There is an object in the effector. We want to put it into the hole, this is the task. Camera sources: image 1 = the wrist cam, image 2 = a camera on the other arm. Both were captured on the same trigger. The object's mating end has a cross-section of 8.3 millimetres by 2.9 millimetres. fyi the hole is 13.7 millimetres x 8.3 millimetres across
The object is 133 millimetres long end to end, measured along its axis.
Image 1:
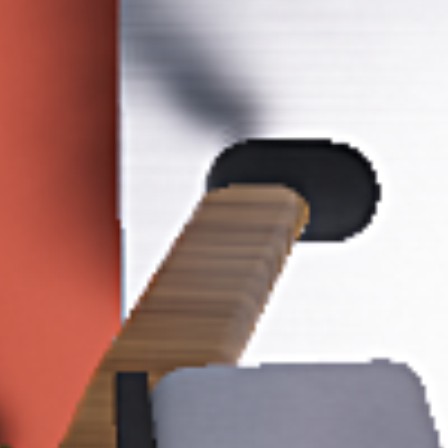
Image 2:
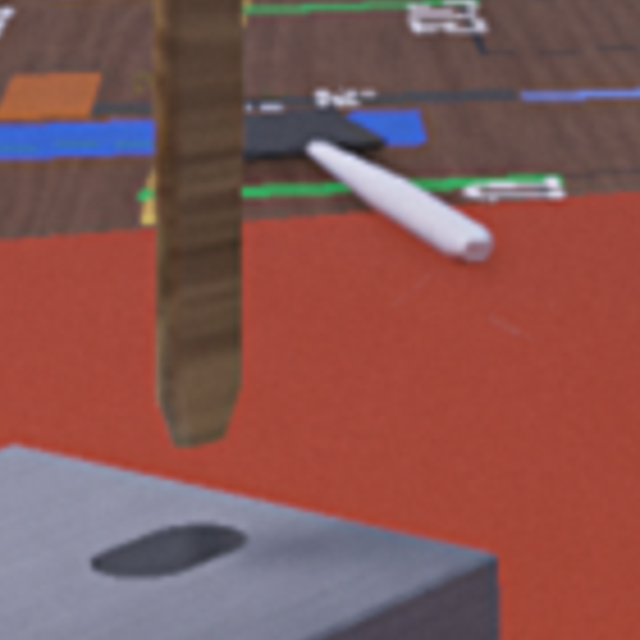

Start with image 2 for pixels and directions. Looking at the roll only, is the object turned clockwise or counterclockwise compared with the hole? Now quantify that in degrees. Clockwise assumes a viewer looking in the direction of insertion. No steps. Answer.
0°

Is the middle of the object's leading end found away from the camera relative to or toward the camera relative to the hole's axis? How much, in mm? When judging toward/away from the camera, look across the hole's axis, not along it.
0.2 mm away

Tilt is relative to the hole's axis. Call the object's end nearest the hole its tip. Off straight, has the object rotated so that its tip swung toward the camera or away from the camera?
Toward the camera
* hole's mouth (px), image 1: [291, 192]
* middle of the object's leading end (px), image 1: [260, 197]
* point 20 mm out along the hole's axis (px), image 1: [275, 263]
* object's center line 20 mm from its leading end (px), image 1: [220, 270]
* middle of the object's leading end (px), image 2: [199, 442]
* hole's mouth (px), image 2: [170, 550]
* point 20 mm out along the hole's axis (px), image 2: [156, 291]
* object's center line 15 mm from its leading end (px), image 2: [199, 241]
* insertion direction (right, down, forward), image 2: [0.04, 0.94, 0.34]
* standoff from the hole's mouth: 8.3 mm
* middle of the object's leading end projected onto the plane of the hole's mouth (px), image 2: [204, 548]
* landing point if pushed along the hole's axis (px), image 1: [267, 169]
